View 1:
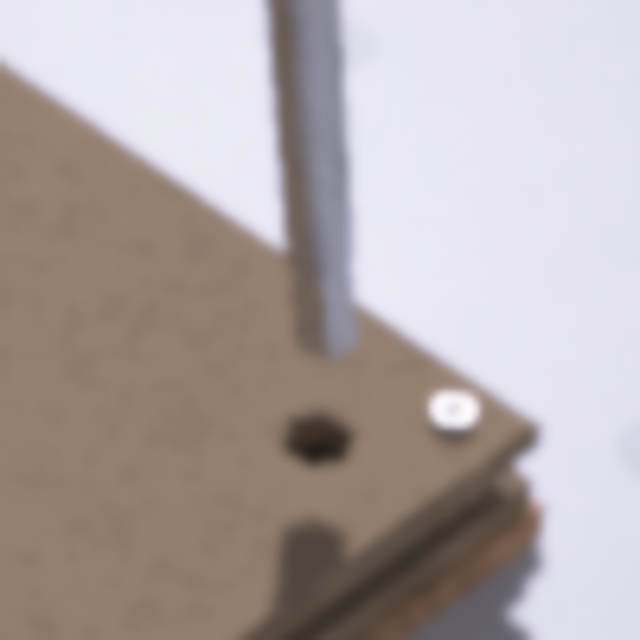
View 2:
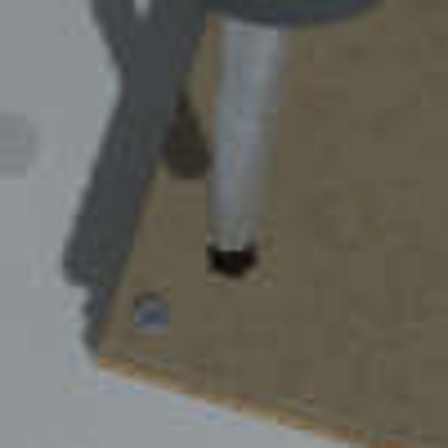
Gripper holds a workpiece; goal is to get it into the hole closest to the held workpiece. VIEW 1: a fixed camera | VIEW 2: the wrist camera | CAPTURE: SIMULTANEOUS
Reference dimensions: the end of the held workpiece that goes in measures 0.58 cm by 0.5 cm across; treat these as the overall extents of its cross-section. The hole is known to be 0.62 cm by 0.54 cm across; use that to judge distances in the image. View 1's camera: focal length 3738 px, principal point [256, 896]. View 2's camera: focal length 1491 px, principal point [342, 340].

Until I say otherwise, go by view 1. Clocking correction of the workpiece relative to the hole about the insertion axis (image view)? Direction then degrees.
CW 18.2 deg
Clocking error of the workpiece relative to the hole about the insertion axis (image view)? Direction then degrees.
CCW 18.2 deg
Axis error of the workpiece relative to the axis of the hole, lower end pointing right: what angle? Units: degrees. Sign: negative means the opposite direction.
6.4
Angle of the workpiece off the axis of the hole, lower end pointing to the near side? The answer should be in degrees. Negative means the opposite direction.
-6.2
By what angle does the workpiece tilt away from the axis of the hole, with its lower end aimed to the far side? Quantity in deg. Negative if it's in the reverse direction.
6.2
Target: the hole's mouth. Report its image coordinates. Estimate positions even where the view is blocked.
[317, 439]
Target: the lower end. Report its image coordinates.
[326, 337]
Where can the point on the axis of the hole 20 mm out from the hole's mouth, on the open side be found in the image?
[334, 259]
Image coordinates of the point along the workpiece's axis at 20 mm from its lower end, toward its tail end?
[314, 163]
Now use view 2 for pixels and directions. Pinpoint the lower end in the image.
[230, 231]
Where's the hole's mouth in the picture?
[230, 251]
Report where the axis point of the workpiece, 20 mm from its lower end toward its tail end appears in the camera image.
[240, 160]
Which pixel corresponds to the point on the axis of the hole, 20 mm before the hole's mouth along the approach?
[228, 213]
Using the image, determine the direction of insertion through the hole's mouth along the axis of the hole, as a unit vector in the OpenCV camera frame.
[-0.06, 0.14, 0.99]
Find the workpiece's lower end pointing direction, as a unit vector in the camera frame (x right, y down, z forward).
[-0.12, 0.28, 0.95]
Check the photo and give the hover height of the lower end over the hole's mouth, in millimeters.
11.4
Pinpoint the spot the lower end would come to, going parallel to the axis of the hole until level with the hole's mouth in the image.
[231, 251]
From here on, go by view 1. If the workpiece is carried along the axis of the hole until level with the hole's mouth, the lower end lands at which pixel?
[316, 438]
